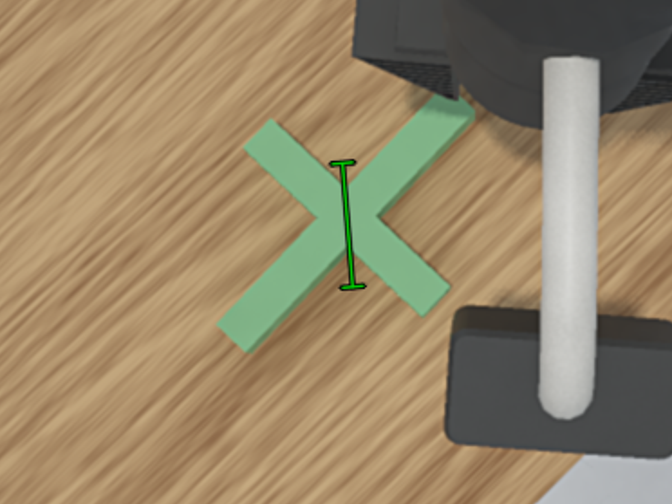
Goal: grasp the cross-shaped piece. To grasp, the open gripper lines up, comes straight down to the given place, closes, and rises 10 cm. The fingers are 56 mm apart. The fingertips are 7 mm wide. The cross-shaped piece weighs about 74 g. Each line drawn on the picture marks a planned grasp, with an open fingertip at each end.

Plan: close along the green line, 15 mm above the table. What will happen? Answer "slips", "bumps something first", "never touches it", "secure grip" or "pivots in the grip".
secure grip
